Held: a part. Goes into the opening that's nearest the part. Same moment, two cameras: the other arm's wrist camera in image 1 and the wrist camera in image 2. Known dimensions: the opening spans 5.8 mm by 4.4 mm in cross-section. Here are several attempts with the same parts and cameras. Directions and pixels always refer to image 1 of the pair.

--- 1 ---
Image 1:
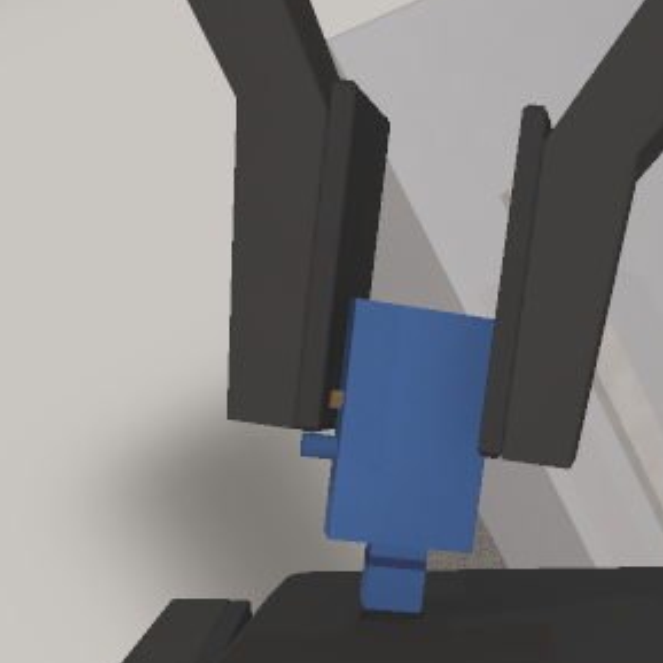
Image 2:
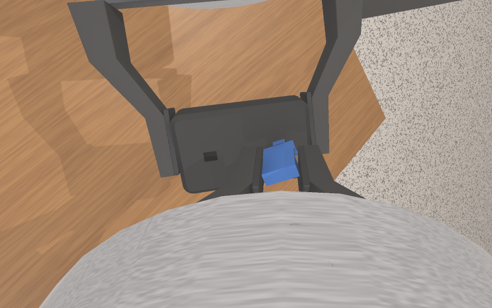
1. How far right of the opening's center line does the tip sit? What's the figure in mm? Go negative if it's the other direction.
-0.3

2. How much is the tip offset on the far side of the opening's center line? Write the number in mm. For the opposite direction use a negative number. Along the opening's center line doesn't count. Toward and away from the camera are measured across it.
-1.9

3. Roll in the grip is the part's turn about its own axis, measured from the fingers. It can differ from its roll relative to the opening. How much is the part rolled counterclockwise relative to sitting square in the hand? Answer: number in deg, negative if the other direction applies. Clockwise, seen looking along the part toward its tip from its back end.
+18

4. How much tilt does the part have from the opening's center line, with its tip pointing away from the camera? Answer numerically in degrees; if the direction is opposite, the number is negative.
-4

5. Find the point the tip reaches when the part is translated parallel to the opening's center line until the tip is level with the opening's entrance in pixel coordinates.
[390, 618]

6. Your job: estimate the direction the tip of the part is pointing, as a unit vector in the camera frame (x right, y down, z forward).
[-0.14, 0.98, 0.15]

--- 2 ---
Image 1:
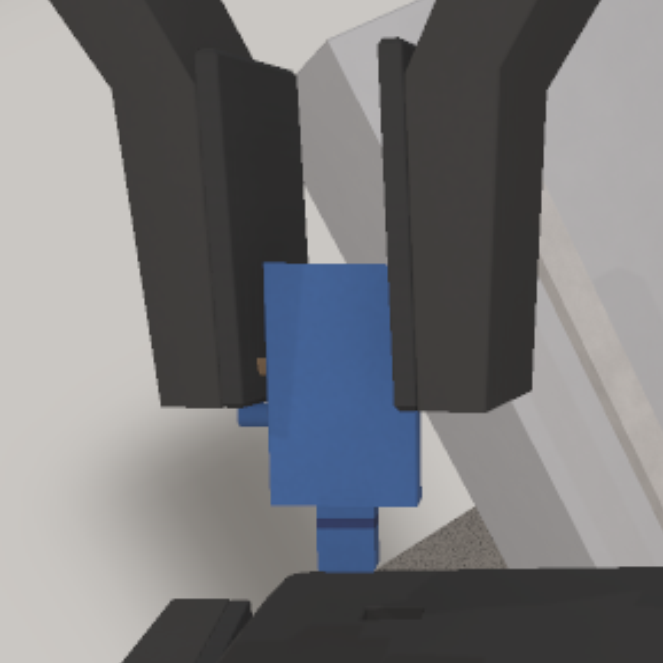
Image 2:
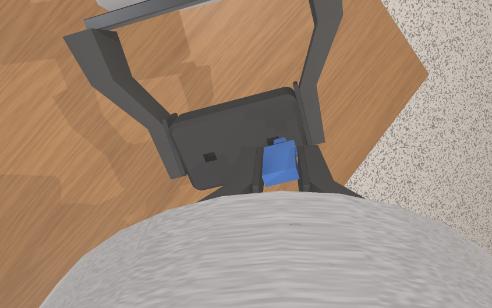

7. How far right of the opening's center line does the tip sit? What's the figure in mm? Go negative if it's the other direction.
-4.0

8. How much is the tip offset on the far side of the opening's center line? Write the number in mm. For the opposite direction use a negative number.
-0.7

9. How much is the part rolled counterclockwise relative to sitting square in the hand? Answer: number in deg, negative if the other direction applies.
+15

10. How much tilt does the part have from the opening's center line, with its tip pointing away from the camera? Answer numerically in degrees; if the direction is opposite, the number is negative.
-3

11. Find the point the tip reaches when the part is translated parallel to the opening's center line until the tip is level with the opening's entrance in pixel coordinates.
[351, 617]

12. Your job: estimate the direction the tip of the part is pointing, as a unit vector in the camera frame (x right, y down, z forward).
[-0.01, 0.98, 0.19]

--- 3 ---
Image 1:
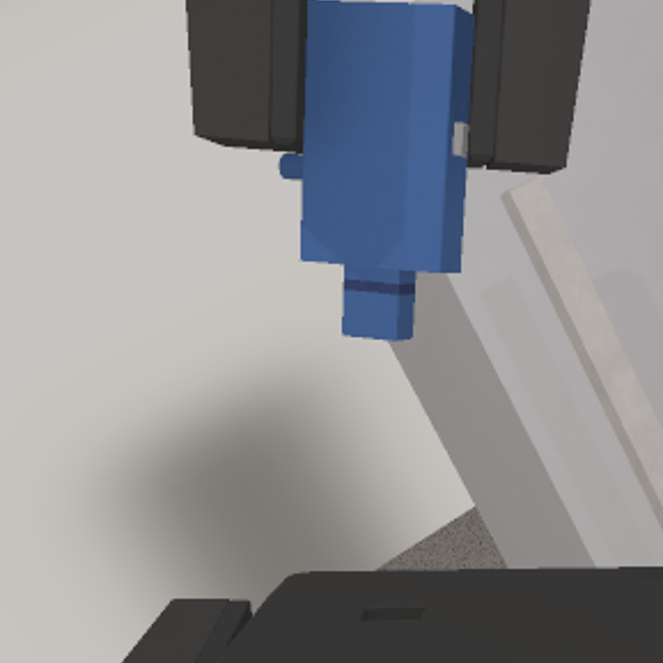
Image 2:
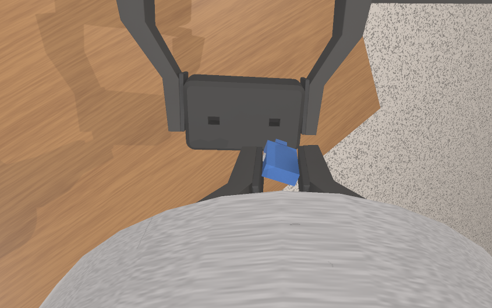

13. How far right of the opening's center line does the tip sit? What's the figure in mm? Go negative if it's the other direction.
-0.1

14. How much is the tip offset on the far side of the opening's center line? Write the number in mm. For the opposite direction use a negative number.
0.0

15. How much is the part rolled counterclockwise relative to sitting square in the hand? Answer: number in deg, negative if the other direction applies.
-21

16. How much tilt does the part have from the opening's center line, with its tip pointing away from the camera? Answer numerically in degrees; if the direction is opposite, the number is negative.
+1

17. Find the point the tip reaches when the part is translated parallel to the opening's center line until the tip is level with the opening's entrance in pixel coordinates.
[391, 612]

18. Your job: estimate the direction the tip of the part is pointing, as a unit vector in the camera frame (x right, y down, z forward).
[-0.08, 0.96, 0.25]

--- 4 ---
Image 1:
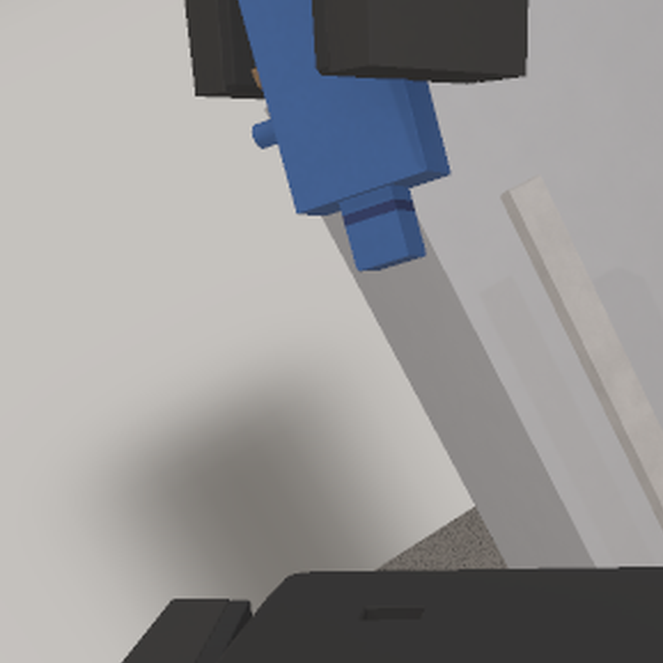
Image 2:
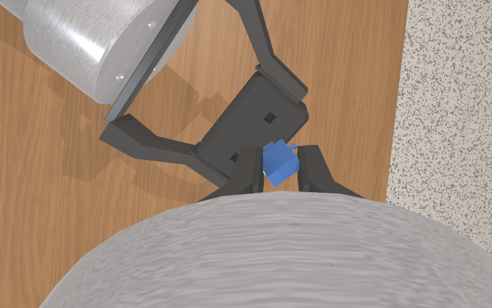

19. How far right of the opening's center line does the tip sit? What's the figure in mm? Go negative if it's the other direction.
+1.5

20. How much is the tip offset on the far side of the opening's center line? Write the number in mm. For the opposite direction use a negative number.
+0.7

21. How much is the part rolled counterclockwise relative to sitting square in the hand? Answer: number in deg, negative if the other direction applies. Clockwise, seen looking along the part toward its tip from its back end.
+32

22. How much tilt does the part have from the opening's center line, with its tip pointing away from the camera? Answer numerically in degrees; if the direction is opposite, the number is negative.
-7

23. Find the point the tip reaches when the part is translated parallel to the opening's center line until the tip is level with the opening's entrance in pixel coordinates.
[408, 609]

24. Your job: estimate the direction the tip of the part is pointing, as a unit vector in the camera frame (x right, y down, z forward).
[0.25, 0.96, 0.14]
